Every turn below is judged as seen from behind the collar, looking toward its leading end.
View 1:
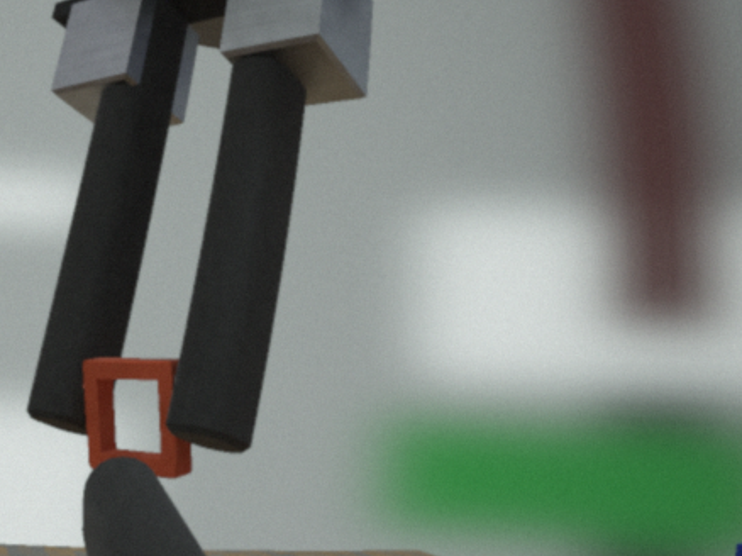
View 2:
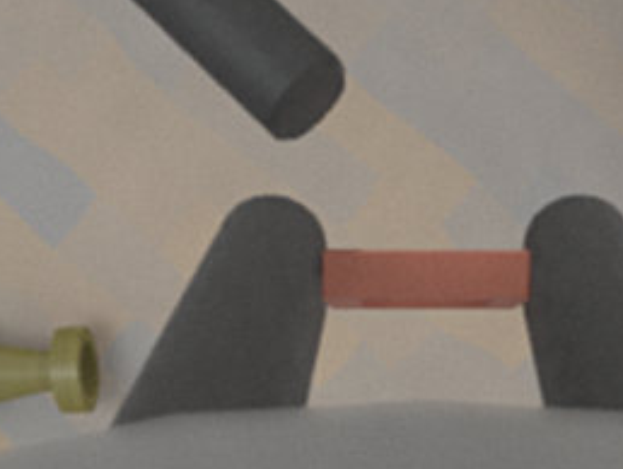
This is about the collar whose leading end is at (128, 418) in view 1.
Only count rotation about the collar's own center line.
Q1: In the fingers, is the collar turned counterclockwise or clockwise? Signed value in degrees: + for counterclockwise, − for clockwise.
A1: -1
